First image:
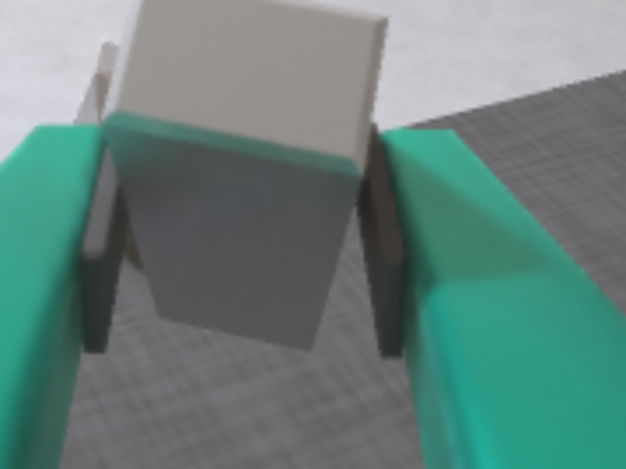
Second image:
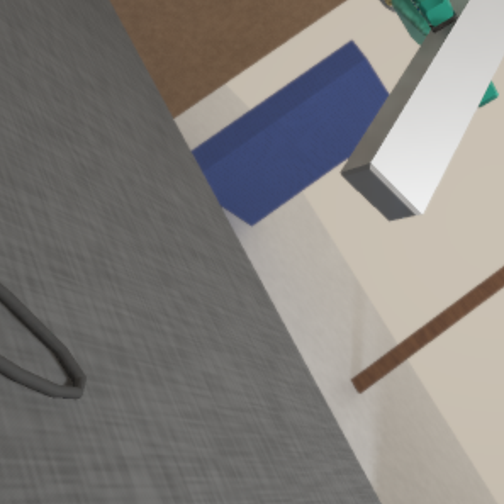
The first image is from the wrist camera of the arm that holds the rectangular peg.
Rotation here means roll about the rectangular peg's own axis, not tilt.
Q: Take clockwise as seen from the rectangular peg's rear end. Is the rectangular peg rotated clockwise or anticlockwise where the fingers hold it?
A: Clockwise

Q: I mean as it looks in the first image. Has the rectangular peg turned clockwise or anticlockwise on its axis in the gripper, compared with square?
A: Clockwise

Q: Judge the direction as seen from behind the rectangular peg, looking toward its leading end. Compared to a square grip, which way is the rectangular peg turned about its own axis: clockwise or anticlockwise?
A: Clockwise

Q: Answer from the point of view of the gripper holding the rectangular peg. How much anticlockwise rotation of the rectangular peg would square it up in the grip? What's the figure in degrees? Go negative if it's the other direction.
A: 11
